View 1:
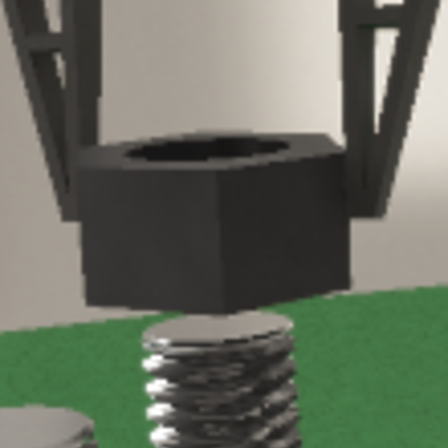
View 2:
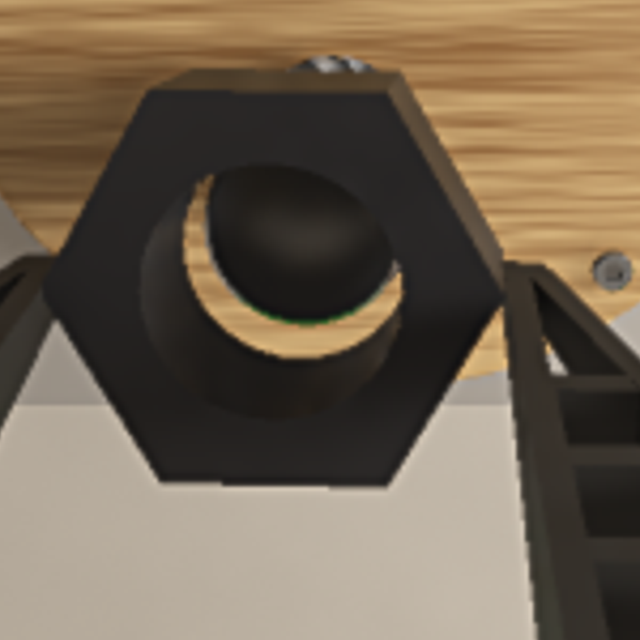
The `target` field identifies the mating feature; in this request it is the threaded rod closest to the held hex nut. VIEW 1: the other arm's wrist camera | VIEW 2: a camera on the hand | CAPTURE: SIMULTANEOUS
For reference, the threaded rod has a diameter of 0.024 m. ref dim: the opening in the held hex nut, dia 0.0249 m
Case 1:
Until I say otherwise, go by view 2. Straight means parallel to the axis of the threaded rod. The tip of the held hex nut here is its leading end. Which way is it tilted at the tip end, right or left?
right
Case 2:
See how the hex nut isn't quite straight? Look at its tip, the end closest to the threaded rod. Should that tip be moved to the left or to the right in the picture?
Left
